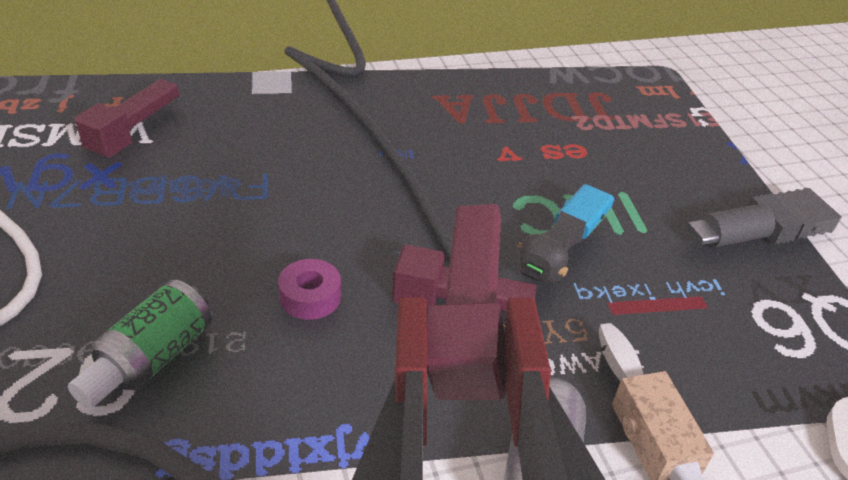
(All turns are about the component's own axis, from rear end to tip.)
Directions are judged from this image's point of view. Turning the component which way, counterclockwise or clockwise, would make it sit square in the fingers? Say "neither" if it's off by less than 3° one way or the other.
clockwise
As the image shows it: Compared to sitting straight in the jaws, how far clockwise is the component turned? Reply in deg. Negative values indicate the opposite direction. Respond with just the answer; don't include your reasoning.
-11
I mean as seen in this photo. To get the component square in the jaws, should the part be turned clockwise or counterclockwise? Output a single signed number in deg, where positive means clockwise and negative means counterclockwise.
11
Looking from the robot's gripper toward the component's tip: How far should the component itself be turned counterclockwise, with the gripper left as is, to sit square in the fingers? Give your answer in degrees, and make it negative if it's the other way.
-11
